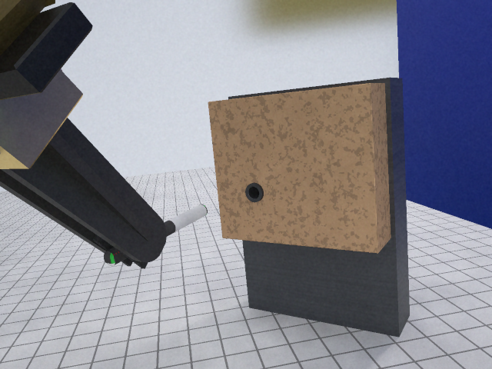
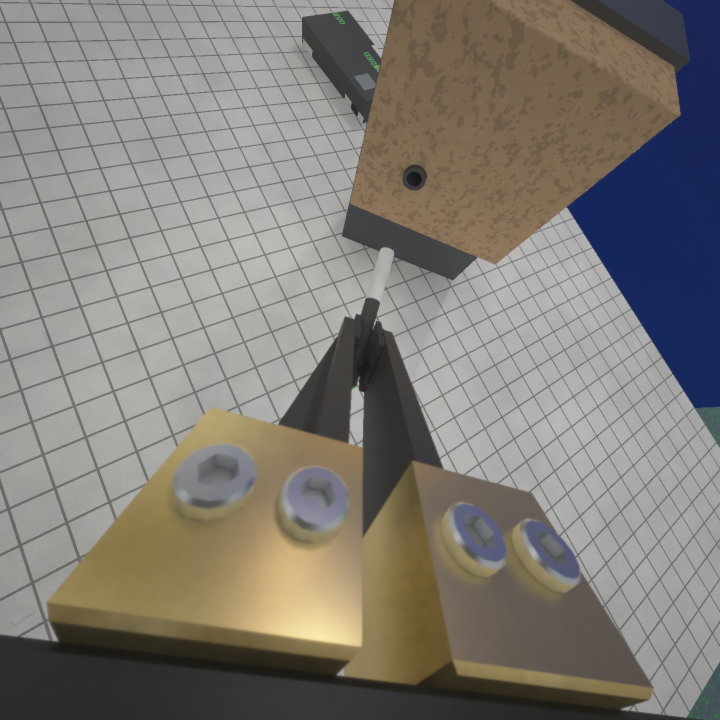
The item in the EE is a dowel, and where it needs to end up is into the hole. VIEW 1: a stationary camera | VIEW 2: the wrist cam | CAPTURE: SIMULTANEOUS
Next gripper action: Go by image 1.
Swing the dowel's rear end 4 degrees toward the top of the picture, pivoting on its leading end. Move the dowel 1.4 mm toward the bottom of the picture and 2.3 mm nearer to the camera. Then push it straight in.
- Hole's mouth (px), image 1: x=253, y=192
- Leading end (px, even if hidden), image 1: x=203, y=209
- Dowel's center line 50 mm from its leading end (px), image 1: x=111, y=257
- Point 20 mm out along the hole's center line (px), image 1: x=230, y=202
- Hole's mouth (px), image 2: x=414, y=179
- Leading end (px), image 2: x=388, y=249
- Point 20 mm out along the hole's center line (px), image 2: x=403, y=217
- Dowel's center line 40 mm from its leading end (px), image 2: x=357, y=353
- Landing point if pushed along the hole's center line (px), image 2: x=408, y=175
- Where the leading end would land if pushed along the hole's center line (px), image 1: x=248, y=191
